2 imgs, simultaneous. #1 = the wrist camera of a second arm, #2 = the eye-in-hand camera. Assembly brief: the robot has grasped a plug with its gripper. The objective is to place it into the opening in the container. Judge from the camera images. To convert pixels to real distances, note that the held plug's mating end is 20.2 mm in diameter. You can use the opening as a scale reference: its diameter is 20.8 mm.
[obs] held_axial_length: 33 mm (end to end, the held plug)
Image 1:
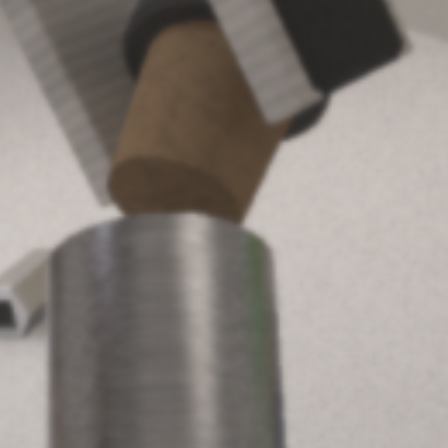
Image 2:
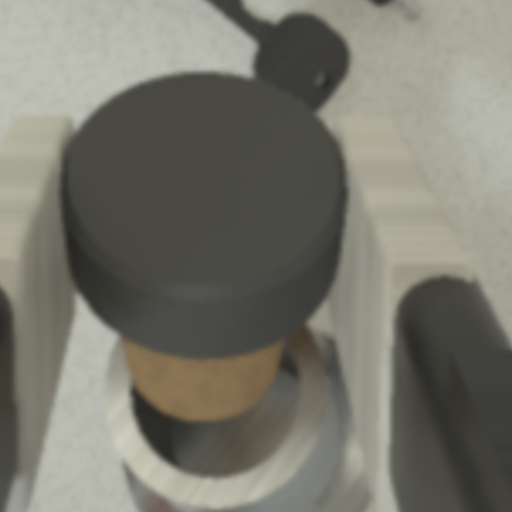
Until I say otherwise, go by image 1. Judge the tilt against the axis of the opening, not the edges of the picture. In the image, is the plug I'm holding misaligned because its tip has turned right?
No
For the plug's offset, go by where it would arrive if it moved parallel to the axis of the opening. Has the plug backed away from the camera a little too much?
Yes
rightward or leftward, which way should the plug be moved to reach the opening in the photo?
leftward
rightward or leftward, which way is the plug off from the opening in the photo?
rightward
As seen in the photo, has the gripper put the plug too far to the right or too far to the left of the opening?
It has put it too far to the right.
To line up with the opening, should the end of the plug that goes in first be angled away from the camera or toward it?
away
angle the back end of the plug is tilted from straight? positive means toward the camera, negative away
-6°
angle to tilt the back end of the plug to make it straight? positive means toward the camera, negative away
+6°
